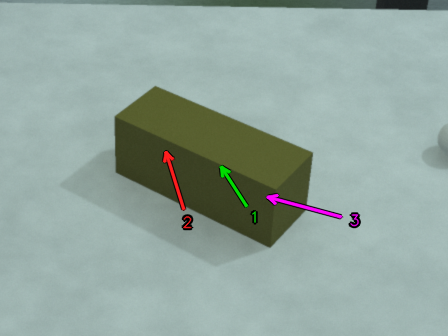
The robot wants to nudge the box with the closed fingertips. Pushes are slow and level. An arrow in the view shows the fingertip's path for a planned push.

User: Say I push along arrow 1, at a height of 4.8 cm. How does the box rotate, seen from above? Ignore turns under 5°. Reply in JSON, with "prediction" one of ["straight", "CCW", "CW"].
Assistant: {"prediction": "CCW"}
